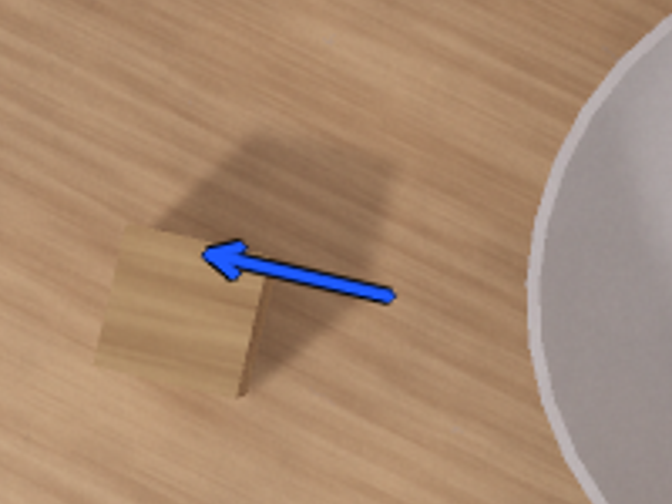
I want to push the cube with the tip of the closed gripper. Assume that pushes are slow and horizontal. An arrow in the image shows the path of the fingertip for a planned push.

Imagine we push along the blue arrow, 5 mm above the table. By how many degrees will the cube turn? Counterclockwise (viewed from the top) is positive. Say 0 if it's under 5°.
32
